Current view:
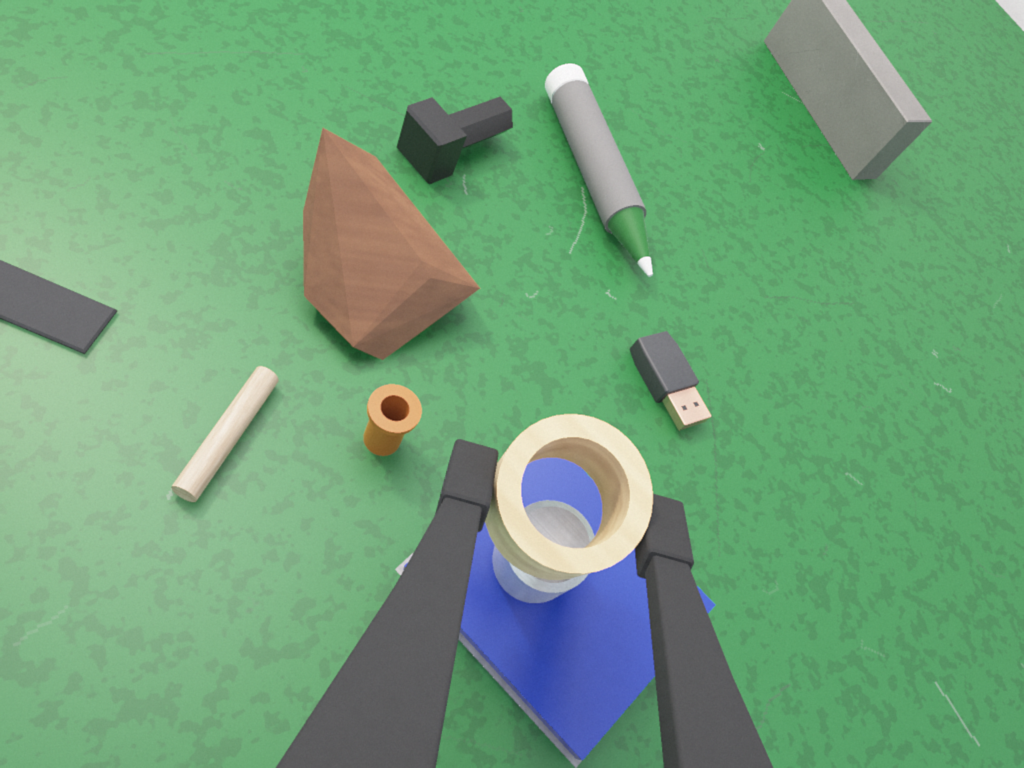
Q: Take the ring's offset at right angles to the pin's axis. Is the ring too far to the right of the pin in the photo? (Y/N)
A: N
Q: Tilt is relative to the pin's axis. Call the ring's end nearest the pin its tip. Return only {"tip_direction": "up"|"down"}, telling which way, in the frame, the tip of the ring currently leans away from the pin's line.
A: {"tip_direction": "up"}
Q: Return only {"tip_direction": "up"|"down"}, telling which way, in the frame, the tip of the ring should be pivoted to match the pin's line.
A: {"tip_direction": "down"}
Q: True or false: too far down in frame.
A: False
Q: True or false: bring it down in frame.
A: True
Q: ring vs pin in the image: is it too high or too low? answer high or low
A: high
